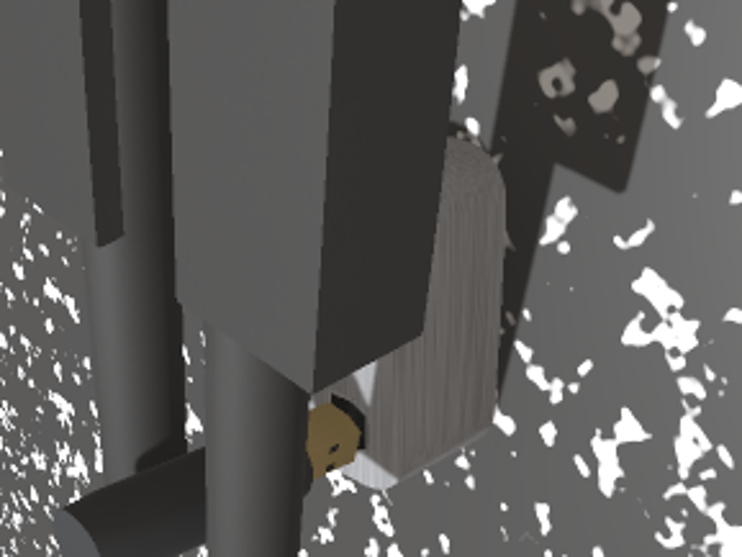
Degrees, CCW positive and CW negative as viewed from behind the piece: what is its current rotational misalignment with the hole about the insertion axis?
-11°
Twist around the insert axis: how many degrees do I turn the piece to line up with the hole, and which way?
11°, counterclockwise
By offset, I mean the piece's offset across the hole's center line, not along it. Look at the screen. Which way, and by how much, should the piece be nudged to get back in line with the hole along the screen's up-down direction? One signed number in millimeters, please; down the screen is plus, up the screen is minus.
-1.0 mm
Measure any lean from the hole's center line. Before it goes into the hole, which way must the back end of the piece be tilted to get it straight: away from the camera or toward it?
The back end must be tilted 2° away from the camera.
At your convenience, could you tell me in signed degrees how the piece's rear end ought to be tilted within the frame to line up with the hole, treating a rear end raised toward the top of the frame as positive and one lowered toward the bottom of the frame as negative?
-2°
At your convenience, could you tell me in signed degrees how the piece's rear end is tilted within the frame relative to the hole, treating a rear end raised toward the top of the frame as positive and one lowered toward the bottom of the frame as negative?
+2°
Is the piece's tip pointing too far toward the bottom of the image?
Yes
